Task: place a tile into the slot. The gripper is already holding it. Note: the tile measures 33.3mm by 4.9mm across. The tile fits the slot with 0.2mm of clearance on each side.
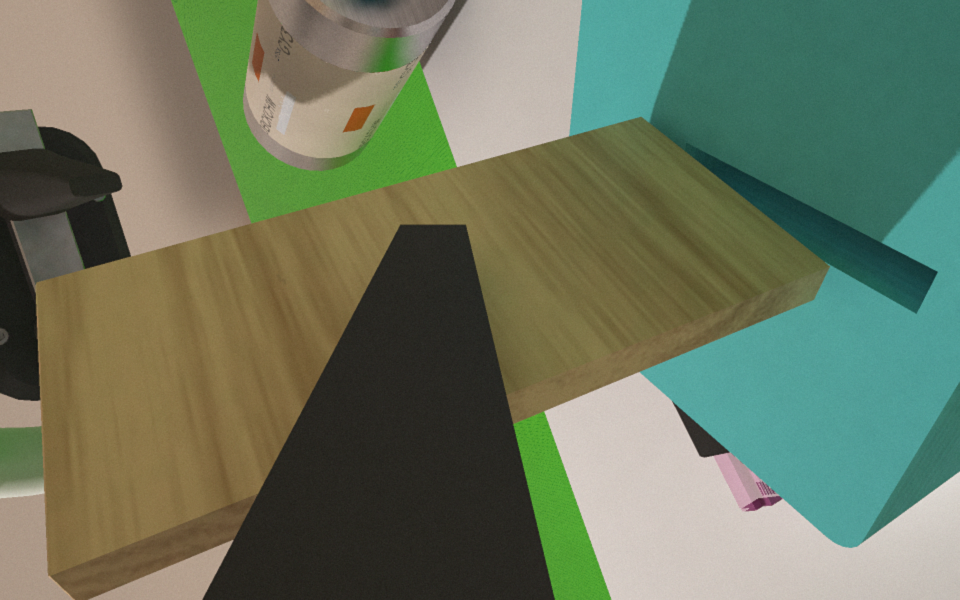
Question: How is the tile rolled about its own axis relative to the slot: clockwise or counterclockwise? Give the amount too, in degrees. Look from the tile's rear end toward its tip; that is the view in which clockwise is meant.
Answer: 6° clockwise
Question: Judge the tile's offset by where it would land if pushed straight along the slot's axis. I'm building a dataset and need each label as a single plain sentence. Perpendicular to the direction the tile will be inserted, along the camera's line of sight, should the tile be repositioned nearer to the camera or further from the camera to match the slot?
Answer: It should be repositioned nearer to the camera.
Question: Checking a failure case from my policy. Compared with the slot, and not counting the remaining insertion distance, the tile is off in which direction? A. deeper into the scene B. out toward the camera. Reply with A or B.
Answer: A
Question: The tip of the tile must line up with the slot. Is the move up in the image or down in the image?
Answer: Down
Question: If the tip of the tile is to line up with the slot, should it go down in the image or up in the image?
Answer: Down
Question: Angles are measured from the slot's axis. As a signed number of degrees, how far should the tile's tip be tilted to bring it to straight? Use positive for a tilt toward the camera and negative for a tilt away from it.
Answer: -7°
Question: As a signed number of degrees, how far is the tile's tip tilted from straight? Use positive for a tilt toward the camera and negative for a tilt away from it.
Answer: +7°
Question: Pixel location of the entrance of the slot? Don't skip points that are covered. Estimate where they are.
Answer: (787, 217)
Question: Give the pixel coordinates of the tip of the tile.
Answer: (719, 198)
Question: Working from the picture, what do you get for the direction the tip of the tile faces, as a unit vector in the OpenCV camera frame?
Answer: [0.90, -0.31, 0.31]
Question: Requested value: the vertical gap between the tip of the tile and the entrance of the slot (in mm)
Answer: 3
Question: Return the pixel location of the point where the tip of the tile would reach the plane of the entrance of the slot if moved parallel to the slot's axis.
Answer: (734, 192)
